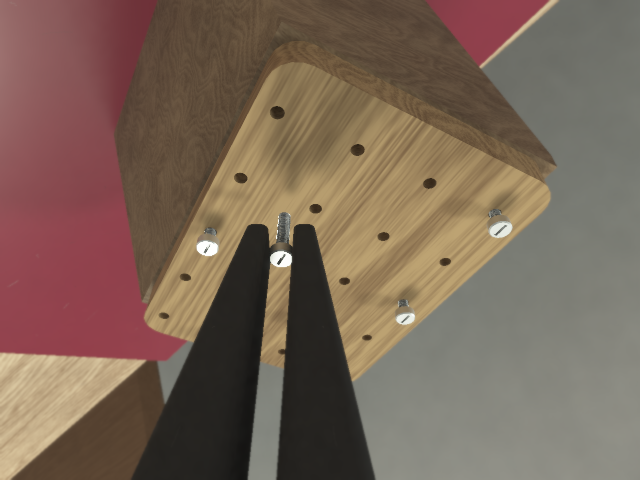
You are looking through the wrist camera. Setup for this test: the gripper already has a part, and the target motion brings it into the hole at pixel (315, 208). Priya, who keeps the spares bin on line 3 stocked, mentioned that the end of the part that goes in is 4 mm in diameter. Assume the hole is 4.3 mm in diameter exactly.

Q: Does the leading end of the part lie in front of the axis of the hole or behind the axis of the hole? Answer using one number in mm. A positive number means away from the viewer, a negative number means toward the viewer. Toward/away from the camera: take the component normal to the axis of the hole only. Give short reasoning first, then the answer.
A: Leading end at (284, 216), hole at (315, 208)
Gap along the axis ≈ 6.9 mm
Pushed straight in, it lands at (285, 202)
Its miss has a component of 5.2 px toward the viewer
Scale that way ≈ 2.27 px/mm
Offset = 5.2 / 2.27 = 2.3 mm
So: -2.3
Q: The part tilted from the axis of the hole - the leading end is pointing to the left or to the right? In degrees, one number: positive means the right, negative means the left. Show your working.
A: Leading end at (284, 216)
10 mm back along its center line: (282, 237)
If it were straight, that would be at (283, 237)
The difference has a component of 0.1 px to the left
At about 3.24 px/mm, that's 0.1 / 3.24 = 0.0 mm
Its tail end leans asin(0.0 / 10) = 0° that way
So: 0
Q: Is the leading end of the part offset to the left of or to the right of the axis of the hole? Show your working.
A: Leading end at (284, 216), hole at (315, 208)
Gap along the axis ≈ 6.9 mm
Pushed straight in, it lands at (285, 202)
Its miss has a component of 30.1 px to the left
Scale that way ≈ 3.0 px/mm
Offset = 30.1 / 3.0 = 10.0 mm
So: Left
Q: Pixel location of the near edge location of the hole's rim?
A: (315, 203)
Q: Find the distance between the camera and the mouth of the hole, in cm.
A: 18.0 cm
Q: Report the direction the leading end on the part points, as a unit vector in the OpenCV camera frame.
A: [0.01, -0.69, 0.72]
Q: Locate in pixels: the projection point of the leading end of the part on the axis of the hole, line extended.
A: (315, 222)
